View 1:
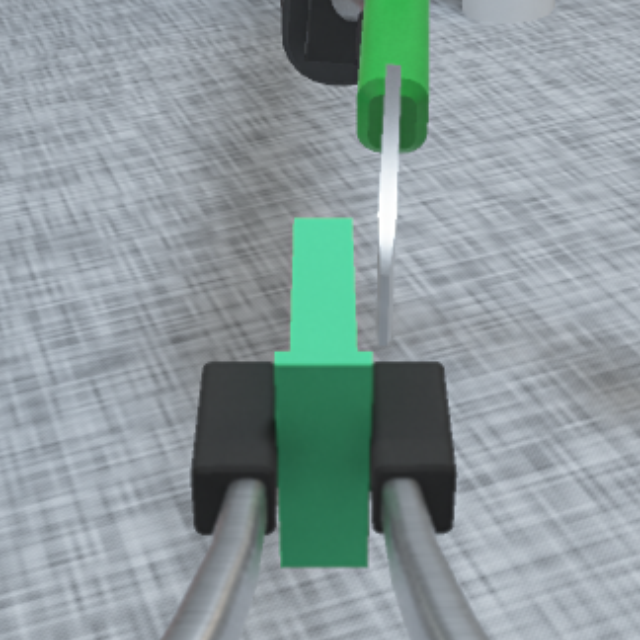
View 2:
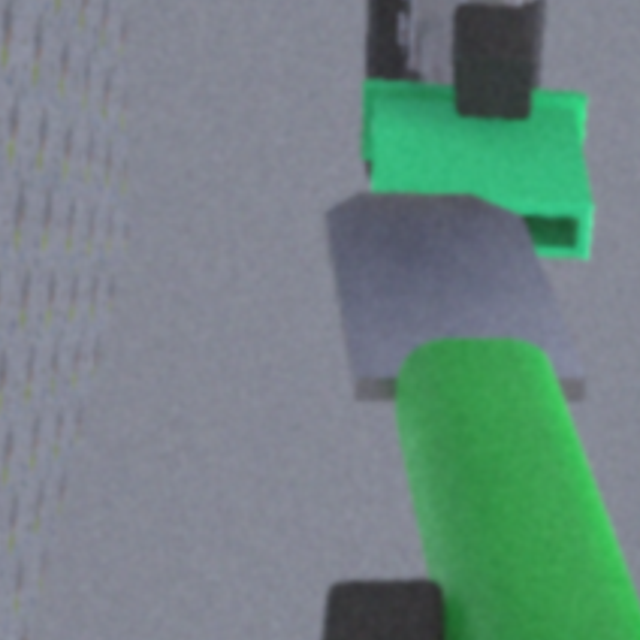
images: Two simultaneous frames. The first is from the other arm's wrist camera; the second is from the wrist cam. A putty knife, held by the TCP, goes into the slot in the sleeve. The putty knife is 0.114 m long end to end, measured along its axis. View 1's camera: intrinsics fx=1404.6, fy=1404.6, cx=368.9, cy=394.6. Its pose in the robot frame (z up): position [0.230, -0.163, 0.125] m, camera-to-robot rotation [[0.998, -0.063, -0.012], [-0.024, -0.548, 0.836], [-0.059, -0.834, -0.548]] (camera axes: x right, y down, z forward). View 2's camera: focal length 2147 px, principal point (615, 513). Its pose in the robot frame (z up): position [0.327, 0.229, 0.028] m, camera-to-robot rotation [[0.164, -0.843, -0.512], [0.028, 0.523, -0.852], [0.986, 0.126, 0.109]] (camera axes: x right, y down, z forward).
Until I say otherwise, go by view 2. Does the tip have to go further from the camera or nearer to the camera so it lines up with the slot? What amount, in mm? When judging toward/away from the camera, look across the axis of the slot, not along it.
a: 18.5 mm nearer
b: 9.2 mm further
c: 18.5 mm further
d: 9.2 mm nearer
b

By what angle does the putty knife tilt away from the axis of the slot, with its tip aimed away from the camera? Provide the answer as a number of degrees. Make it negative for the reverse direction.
3

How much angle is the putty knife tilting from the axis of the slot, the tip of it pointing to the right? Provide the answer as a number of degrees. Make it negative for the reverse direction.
-6
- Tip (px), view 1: (384, 311)
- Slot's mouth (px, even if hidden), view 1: (323, 305)
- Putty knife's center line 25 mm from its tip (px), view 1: (388, 208)
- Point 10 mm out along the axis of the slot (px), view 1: (323, 264)
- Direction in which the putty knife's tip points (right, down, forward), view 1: [-0.03, 0.67, -0.74]
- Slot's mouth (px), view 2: (481, 228)
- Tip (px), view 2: (415, 197)
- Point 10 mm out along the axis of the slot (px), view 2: (484, 264)
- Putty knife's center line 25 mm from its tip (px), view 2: (441, 284)
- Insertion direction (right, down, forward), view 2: [-0.09, -0.53, 0.84]
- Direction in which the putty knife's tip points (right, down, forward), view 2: [-0.18, -0.48, 0.86]
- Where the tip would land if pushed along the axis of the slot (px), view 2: (414, 158)
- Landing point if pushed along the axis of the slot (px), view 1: (387, 357)

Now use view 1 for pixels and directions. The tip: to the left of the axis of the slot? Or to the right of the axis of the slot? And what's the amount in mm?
8.1 mm right

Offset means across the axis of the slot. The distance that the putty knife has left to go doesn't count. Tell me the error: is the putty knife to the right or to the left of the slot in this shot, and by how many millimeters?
To the right, 8.1 millimeters
